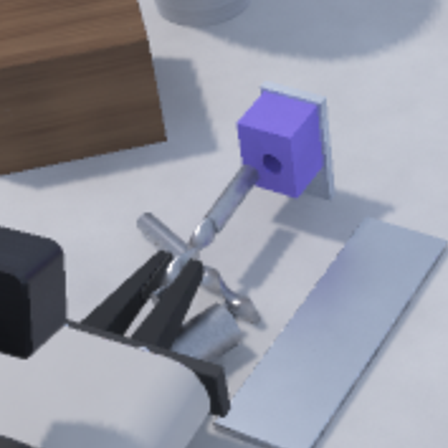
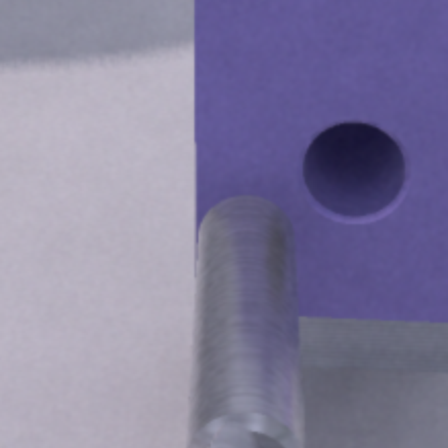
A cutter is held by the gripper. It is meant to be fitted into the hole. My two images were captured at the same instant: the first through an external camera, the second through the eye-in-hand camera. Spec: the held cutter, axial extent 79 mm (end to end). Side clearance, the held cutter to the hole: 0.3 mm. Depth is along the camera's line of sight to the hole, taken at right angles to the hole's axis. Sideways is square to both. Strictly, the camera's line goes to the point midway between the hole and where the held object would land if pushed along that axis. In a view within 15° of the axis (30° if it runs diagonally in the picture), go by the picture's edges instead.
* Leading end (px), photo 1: (250, 171)
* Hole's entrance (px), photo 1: (271, 164)
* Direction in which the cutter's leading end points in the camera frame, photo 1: [0.42, -0.62, 0.66]
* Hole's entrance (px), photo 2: (353, 172)
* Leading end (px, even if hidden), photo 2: (246, 234)
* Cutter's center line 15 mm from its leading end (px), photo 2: (246, 321)
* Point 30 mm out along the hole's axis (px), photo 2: (357, 347)
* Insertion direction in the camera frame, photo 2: [0.09, -0.26, 0.96]
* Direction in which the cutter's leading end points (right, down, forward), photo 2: [0.04, -0.28, 0.96]
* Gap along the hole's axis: 1.5 mm
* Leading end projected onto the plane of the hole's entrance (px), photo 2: (247, 226)
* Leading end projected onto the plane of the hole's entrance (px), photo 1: (252, 169)
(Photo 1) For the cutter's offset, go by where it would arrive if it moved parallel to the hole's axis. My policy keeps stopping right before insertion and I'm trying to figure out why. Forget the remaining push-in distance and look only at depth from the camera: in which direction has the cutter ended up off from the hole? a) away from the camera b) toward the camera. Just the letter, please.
a
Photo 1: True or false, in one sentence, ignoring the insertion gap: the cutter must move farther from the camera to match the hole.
False, it must not move farther from the camera.
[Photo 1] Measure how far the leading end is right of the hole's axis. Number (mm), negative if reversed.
-4.7
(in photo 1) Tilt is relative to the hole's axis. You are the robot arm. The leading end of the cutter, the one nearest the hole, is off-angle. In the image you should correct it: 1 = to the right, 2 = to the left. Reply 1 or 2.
1
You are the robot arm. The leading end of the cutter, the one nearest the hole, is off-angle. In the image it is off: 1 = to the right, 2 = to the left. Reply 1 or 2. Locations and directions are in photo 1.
2
